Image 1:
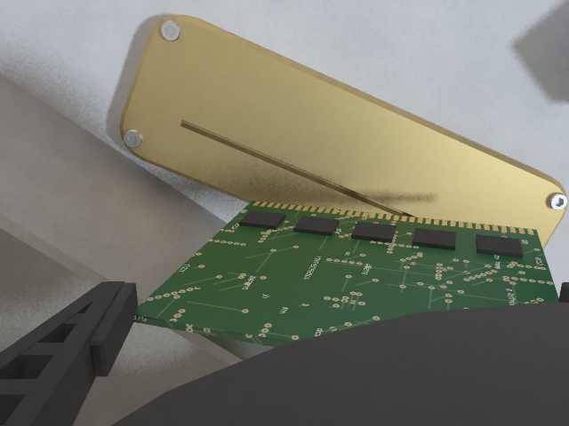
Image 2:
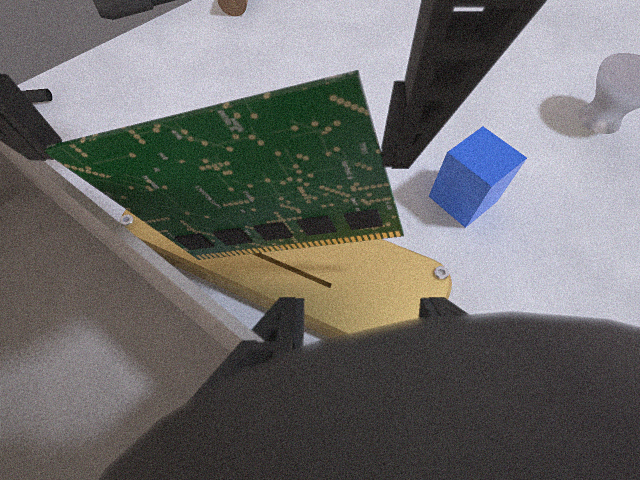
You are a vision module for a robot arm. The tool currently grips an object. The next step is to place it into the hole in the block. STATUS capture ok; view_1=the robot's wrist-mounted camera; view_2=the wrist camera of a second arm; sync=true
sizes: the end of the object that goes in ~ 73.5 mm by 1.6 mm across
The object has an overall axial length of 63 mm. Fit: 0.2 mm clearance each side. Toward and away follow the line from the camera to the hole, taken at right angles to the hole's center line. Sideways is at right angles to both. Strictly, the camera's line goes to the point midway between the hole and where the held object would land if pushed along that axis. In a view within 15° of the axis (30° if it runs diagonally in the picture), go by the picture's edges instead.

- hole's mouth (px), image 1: (303, 173)
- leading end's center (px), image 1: (384, 216)
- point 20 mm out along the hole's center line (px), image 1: (307, 193)
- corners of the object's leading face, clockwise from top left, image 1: (257, 200), (529, 228), (528, 234), (258, 206)
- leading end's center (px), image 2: (293, 247)
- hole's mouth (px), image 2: (243, 247)
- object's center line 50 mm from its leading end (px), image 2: (214, 155)
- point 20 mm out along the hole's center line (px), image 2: (233, 219)
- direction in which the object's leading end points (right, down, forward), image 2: [0.31, 0.43, 0.85]
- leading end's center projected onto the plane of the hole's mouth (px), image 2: (295, 267)
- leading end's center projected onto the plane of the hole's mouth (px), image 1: (374, 198)

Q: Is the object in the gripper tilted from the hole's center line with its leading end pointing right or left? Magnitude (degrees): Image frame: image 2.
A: right, 17.8°

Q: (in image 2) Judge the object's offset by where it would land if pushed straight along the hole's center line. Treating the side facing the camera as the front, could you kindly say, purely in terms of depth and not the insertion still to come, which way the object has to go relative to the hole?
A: Toward the back

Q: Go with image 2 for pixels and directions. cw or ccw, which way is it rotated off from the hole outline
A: ccw

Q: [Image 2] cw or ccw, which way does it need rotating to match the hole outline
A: cw
